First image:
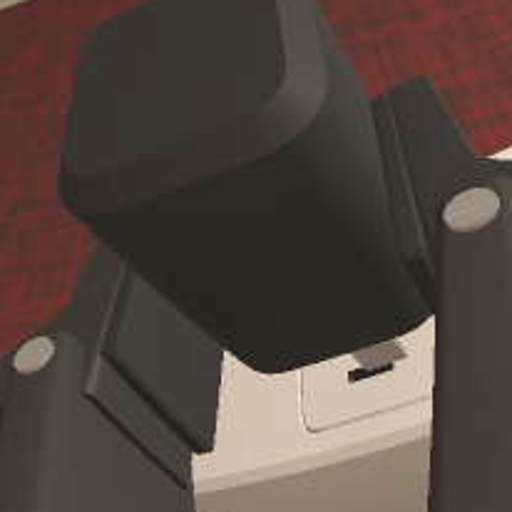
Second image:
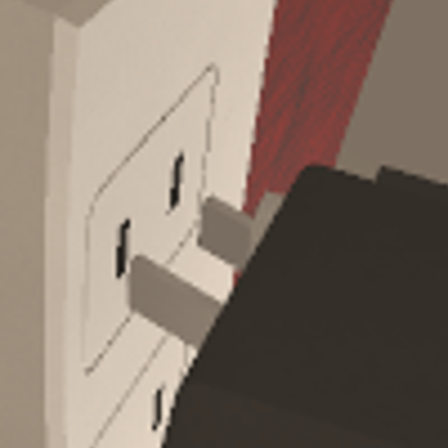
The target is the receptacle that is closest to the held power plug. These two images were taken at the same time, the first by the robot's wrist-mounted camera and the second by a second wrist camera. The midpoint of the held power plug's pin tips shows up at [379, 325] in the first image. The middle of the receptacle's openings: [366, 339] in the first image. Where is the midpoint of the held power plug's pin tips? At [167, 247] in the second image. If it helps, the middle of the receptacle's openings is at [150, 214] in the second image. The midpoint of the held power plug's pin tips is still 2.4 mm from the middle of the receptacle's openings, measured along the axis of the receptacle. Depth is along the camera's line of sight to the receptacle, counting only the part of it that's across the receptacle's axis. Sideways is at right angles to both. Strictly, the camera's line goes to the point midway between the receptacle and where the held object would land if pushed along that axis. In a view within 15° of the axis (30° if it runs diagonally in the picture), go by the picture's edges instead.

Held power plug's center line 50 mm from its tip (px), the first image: [222, 128]
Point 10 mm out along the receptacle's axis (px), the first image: [340, 303]
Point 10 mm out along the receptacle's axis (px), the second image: [236, 249]
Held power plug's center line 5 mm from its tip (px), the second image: [205, 270]
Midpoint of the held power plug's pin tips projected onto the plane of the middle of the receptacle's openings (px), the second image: [147, 239]
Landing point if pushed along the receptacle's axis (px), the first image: [385, 333]

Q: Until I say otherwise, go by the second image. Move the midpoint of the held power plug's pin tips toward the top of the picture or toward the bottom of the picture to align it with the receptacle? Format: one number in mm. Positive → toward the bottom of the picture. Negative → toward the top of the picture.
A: -3

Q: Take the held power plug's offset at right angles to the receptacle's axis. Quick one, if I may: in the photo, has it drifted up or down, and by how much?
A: Down, 3 mm

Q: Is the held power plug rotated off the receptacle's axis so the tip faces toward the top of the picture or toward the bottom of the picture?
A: Up

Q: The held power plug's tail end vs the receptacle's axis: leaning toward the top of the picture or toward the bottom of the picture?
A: Down

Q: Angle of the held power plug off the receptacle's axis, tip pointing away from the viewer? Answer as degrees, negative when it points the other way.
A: 8

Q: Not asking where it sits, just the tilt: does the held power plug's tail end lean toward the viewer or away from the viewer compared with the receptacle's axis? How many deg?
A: Toward, 8 degrees

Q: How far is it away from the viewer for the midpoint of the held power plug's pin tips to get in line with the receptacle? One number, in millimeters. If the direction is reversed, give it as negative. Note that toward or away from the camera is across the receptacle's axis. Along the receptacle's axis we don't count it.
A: -2

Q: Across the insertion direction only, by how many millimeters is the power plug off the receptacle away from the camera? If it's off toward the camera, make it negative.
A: +2 mm
